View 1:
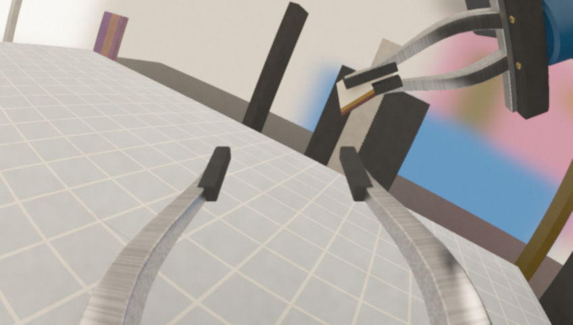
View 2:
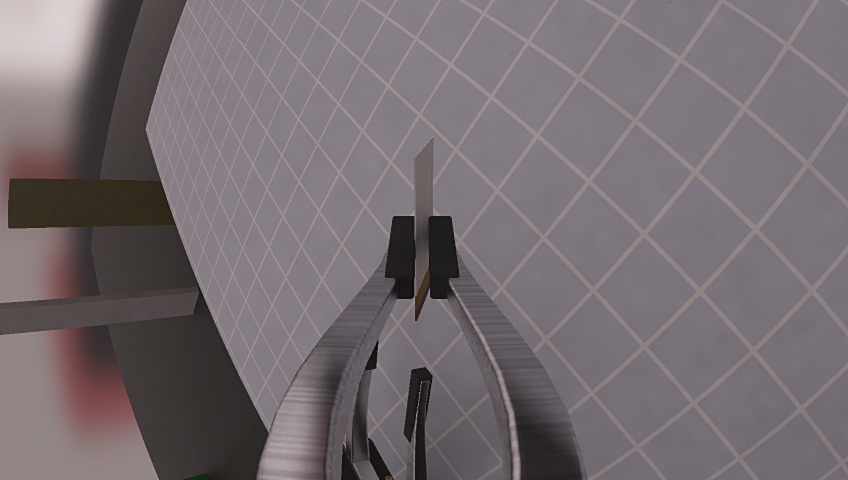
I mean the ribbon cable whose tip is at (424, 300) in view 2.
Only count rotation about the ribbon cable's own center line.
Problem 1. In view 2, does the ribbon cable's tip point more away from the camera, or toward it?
Away
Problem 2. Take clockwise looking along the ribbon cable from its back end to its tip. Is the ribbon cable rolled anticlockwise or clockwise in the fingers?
Clockwise
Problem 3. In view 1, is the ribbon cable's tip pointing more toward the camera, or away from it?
Toward
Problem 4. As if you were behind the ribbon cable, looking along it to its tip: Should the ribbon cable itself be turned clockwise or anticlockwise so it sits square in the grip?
Anticlockwise
